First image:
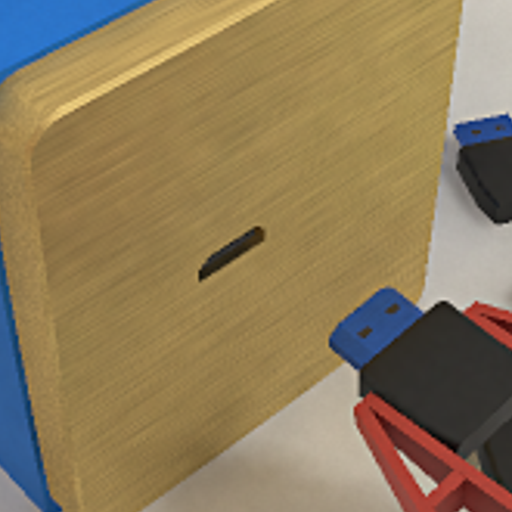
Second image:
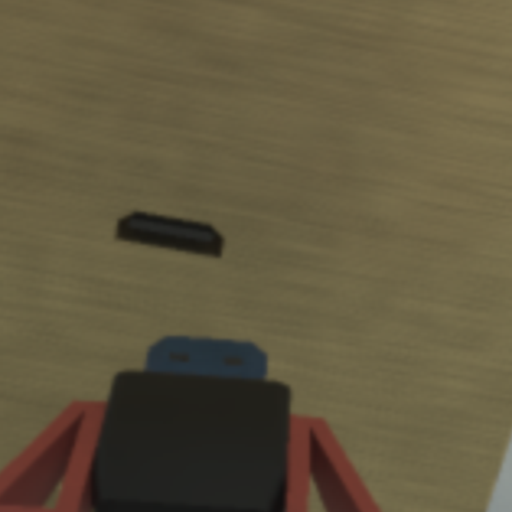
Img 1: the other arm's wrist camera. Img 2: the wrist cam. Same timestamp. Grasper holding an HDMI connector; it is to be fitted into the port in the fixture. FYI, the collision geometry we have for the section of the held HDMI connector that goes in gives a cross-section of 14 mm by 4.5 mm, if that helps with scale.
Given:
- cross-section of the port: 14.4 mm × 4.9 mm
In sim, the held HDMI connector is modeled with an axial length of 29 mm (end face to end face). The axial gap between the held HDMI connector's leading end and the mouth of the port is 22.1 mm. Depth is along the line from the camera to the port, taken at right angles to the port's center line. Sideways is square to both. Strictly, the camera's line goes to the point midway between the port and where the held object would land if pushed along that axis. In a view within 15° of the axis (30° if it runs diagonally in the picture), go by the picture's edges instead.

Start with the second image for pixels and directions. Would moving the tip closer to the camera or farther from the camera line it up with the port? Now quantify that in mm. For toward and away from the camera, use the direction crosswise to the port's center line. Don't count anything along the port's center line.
closer, 2 mm
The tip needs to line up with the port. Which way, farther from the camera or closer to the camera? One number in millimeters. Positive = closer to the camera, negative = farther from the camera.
2
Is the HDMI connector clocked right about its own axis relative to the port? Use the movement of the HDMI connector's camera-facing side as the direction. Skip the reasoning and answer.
no
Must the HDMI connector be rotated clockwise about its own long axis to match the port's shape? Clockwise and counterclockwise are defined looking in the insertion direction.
yes
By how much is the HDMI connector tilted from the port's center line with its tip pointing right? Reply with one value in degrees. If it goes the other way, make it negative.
0
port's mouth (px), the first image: (232, 251)
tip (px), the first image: (359, 313)
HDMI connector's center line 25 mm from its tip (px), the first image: (476, 407)
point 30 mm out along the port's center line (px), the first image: (363, 359)
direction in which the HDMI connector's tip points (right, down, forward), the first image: [-0.71, -0.47, 0.52]
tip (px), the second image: (208, 352)
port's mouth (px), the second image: (170, 233)
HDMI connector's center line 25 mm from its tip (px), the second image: (186, 503)
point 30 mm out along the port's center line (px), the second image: (140, 370)
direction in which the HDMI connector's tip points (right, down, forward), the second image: [0.00, -0.43, 0.90]
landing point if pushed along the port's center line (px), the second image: (222, 253)
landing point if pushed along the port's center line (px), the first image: (265, 236)
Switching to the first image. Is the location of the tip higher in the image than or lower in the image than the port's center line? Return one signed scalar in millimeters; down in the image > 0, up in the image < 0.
-5
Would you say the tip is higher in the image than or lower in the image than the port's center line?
higher
